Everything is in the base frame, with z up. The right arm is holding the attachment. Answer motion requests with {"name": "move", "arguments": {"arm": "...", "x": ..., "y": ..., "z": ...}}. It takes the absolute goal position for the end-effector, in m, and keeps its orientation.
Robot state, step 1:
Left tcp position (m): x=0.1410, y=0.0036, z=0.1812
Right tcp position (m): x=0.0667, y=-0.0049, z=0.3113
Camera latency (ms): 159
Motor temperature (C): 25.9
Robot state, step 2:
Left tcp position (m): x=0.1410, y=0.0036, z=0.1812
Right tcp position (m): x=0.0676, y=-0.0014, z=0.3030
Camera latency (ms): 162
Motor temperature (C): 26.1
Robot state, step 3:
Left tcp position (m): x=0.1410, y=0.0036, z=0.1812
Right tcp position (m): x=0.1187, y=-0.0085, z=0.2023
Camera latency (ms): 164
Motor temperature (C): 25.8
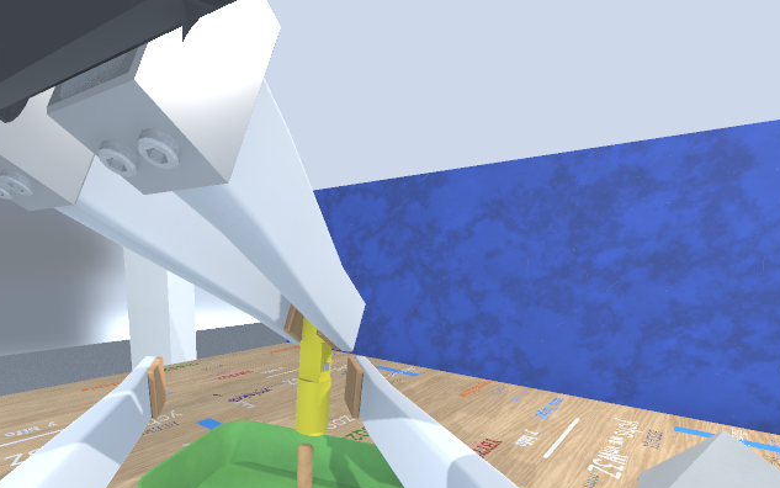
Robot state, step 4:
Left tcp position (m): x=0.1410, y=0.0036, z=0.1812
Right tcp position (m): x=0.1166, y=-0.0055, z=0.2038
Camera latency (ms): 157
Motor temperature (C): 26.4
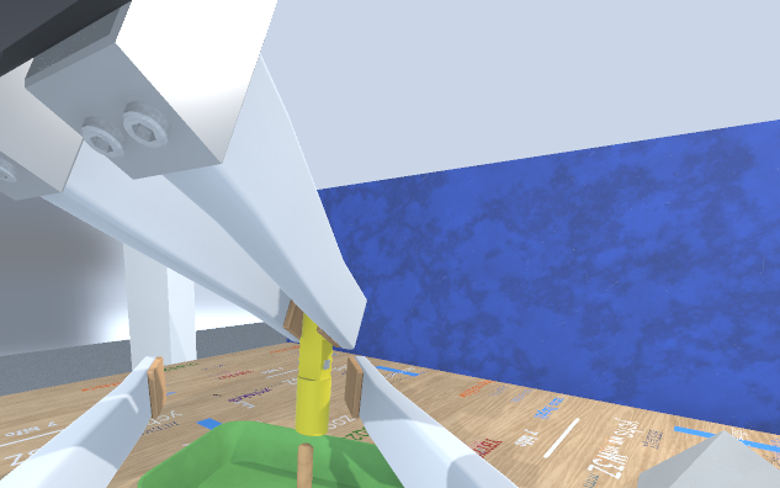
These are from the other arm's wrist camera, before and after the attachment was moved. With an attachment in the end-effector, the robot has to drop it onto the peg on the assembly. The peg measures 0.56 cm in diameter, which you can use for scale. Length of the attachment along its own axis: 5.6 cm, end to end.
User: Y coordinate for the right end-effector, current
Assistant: -0.0055 m
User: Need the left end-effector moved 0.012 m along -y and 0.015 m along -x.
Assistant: {"name": "move", "arguments": {"arm": "left", "x": 0.1260, "y": -0.0084, "z": 0.1812}}
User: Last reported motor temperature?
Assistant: 26.4 C
